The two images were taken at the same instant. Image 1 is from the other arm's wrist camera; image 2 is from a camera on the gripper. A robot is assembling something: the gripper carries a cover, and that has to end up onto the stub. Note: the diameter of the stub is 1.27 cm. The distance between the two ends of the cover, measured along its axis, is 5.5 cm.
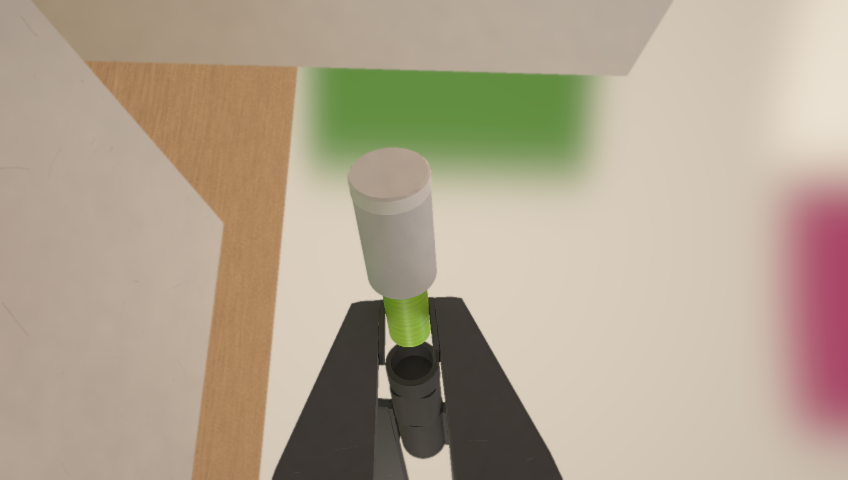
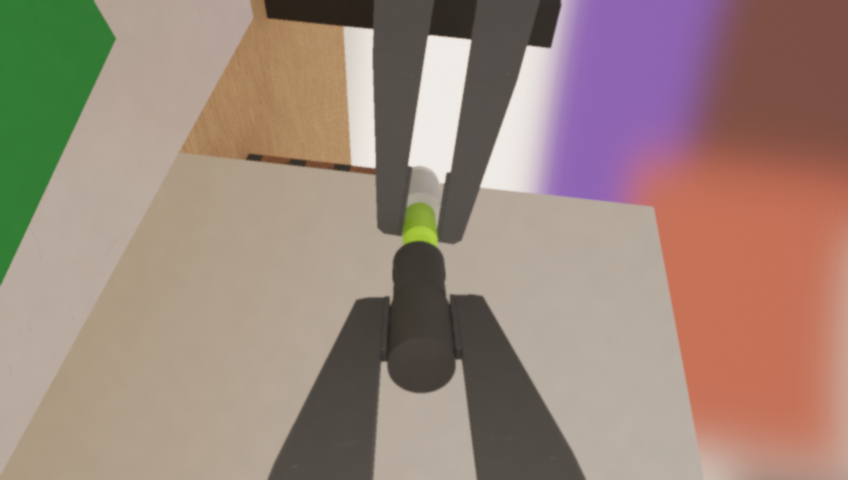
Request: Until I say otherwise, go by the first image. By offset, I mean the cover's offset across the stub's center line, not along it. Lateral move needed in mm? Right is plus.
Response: 0.7 mm
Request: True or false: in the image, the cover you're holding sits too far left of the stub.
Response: True
